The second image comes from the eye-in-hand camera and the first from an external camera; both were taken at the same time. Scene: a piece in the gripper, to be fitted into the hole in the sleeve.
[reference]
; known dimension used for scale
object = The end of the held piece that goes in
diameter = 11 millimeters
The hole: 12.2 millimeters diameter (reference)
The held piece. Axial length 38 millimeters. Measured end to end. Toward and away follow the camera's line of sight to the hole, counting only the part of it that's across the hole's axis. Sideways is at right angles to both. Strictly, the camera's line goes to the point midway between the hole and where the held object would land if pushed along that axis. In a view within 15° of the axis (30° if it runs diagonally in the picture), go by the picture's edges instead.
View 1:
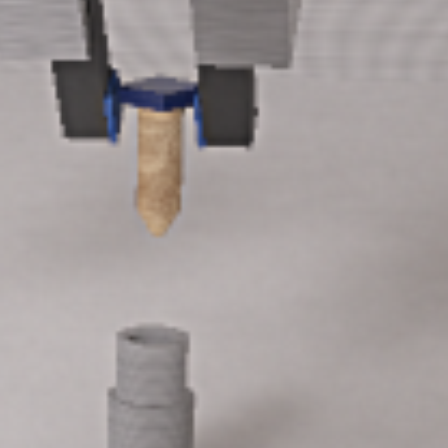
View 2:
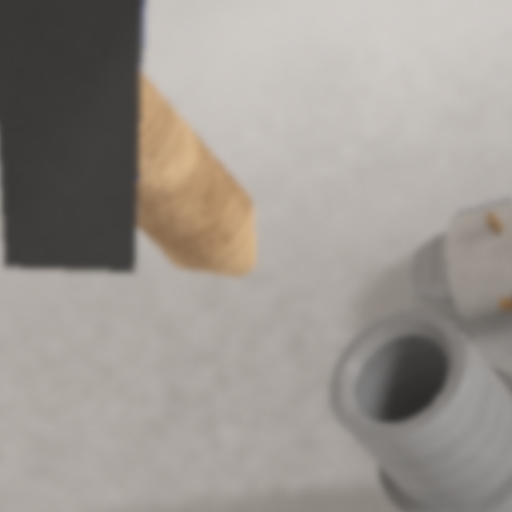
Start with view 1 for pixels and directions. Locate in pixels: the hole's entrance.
(152, 335)
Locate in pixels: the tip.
(158, 234)
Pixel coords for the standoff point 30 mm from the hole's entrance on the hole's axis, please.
(155, 219)
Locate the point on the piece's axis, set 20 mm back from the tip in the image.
(160, 155)
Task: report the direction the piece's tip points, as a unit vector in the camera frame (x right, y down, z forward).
[0.02, 0.95, 0.30]
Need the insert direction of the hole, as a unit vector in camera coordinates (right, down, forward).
[0.02, 0.96, 0.30]
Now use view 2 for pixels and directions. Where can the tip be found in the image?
(243, 265)
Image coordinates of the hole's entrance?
(395, 372)
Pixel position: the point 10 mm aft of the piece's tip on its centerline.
(192, 208)
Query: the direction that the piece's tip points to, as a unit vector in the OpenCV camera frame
[0.60, 0.66, 0.46]
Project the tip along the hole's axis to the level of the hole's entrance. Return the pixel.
(357, 389)
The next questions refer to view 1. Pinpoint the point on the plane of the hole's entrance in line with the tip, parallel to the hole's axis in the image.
(155, 329)
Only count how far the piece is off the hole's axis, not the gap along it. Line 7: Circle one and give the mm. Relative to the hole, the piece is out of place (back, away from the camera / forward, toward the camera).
Back, away from the camera, 5.1 mm
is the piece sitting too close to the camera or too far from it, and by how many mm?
too far from the camera, 5.1 mm
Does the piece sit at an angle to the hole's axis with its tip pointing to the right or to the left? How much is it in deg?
0 degrees
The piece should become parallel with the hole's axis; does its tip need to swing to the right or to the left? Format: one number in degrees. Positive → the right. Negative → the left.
0
